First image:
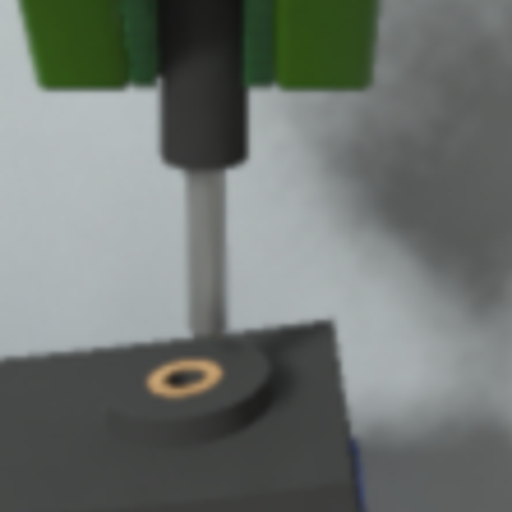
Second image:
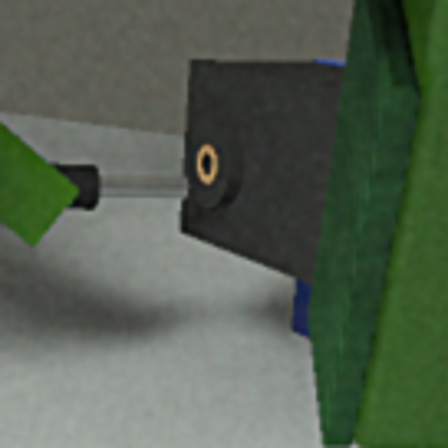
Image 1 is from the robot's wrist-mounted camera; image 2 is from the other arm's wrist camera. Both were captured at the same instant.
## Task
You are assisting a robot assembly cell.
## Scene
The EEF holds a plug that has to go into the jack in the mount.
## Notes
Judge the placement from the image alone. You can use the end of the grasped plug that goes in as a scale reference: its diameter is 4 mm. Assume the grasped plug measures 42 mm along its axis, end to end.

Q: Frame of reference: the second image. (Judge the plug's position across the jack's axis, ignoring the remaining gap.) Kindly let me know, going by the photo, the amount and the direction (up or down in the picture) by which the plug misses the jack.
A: Down, 4 mm
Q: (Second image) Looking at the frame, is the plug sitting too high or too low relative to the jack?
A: Too low
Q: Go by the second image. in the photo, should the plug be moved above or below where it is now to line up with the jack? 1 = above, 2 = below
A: 1
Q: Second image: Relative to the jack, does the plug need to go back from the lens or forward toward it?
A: Forward toward the lens, 3 mm.
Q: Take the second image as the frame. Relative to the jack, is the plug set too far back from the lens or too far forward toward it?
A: Too far back from the lens, 3 mm.
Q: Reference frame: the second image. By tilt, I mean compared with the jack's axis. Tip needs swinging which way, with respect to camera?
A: Away from the camera.
